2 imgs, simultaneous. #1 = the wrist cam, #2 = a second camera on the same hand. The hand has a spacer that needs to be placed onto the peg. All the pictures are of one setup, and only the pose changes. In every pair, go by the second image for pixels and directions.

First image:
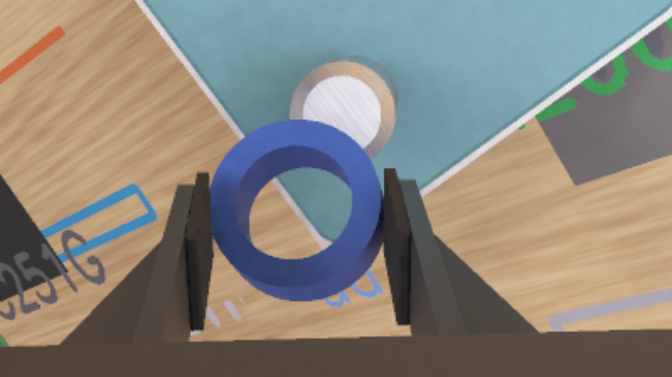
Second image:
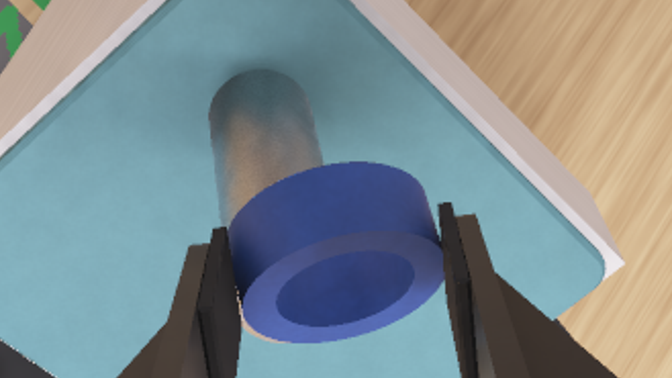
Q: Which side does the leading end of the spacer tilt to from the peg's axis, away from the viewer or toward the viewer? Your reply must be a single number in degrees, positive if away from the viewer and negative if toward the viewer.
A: -25
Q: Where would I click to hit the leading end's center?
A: (326, 221)

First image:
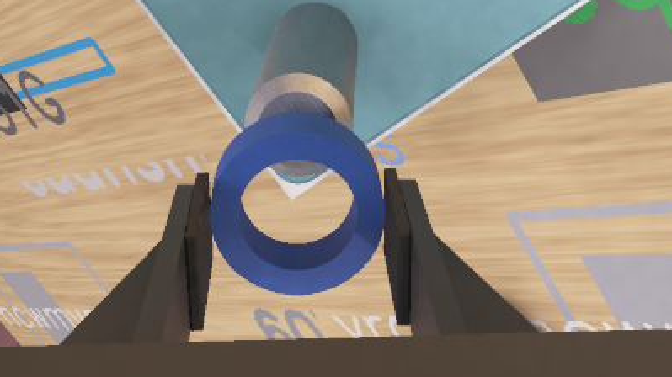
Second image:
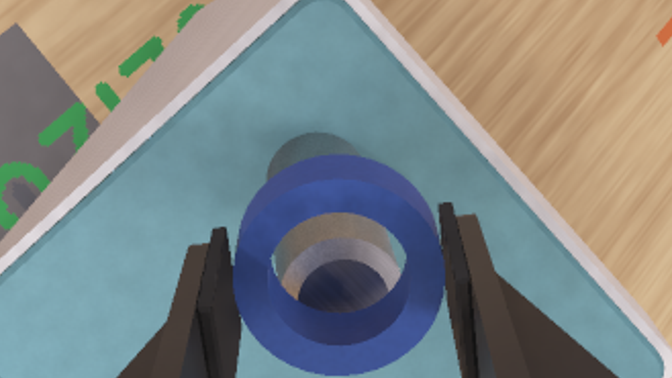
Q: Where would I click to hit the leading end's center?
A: (338, 250)
